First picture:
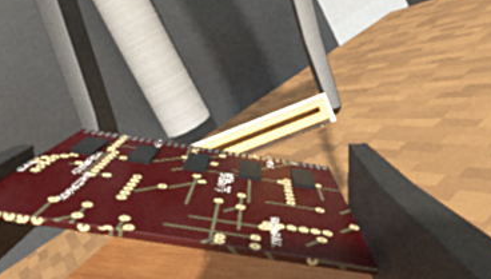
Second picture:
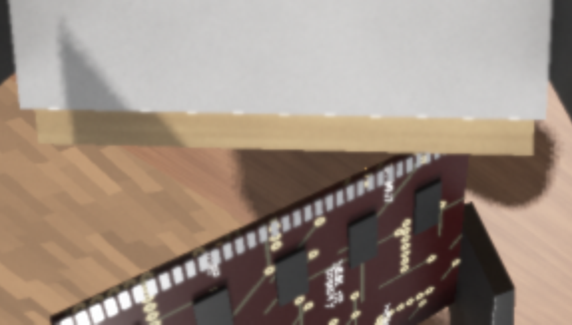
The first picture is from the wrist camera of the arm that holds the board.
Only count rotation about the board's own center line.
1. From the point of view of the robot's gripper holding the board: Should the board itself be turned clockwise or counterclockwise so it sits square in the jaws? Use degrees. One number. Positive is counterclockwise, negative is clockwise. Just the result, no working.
+9

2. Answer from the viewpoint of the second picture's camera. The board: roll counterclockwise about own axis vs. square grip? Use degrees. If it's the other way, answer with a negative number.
+9

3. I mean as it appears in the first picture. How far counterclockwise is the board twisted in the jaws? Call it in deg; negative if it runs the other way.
-9

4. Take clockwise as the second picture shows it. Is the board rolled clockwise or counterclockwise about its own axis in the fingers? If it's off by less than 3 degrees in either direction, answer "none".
counterclockwise
